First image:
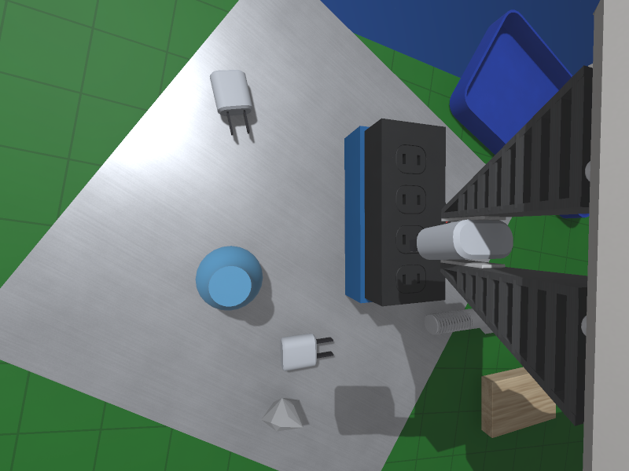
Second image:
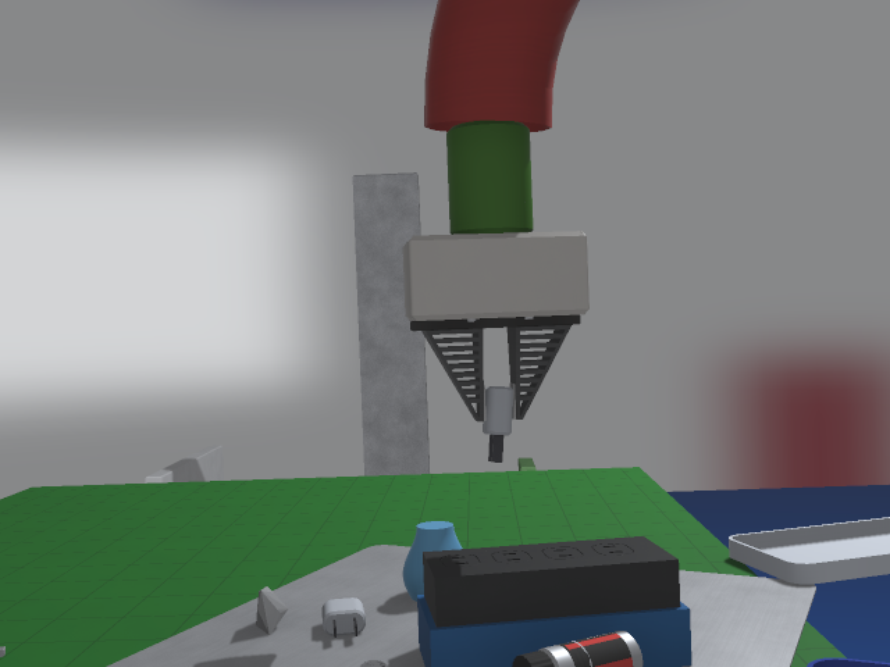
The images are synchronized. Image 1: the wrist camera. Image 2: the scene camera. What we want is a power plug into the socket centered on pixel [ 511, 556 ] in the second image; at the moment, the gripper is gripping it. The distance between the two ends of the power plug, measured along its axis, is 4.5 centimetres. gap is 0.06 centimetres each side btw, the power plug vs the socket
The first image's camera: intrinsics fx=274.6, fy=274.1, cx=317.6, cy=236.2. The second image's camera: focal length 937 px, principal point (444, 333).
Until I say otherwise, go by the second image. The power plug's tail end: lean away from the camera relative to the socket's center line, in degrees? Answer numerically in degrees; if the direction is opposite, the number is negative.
8
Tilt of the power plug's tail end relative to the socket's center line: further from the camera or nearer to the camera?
further
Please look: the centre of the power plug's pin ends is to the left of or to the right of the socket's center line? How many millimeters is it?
7.5 mm left
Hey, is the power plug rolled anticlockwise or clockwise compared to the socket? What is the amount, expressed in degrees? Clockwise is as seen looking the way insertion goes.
1 degree clockwise
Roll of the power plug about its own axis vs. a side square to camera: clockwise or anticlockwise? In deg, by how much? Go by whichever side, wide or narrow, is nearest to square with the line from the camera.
Can't tell exactly from this view: somewhere between 4 degrees anticlockwise and 32 degrees anticlockwise. I'd look again from closer, or from another side.
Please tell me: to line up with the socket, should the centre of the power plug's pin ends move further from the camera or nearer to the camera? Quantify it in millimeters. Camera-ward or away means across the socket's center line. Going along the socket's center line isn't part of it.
29.7 mm nearer
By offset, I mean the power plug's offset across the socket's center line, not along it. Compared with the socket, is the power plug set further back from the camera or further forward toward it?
Further back
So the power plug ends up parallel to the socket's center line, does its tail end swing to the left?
yes
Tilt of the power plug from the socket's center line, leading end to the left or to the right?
left
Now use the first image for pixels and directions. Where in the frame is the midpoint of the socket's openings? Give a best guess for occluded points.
(411, 239)
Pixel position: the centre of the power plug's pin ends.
(421, 245)
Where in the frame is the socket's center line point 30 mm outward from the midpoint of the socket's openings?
(440, 240)
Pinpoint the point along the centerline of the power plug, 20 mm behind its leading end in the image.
(444, 243)
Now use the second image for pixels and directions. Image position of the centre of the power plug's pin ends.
(495, 462)
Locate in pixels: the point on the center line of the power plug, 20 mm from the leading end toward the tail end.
(496, 428)
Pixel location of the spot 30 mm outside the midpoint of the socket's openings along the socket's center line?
(509, 504)
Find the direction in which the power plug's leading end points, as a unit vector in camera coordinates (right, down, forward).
[-0.06, 0.99, -0.11]
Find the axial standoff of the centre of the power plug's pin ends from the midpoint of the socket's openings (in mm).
49.8
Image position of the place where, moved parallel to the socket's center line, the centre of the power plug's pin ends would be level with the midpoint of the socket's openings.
(498, 544)
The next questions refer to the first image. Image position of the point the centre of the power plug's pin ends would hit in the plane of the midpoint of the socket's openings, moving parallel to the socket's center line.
(375, 242)
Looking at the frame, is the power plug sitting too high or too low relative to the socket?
Too low
